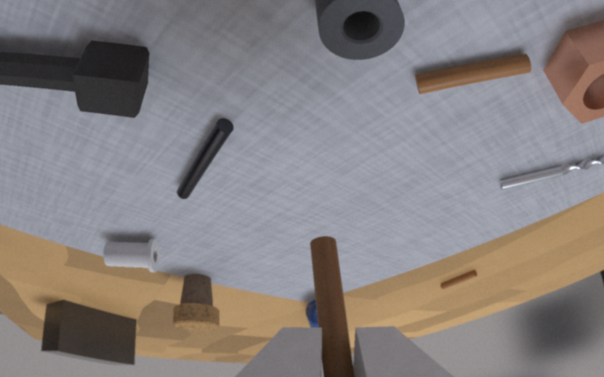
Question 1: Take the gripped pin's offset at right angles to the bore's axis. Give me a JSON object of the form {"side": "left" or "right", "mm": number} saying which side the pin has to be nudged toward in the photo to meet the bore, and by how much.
{"side": "right", "mm": 13.1}
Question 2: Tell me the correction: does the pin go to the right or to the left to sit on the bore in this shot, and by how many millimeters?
To the right, 13.1 millimeters
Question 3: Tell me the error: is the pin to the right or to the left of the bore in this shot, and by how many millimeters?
To the left, 13.1 millimeters
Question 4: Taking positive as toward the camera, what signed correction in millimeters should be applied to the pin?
+26.2 mm
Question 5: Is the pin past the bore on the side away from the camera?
Yes
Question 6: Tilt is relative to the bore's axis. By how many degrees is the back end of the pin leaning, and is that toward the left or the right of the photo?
2°, toward the right.
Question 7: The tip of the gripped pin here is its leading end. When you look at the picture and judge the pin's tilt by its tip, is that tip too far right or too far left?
The tip is too far left.
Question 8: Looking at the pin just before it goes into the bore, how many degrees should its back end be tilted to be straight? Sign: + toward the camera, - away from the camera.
-6°
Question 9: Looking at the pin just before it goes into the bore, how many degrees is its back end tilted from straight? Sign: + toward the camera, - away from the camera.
+6°
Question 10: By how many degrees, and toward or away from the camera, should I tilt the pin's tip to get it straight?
6 degrees, toward the camera.
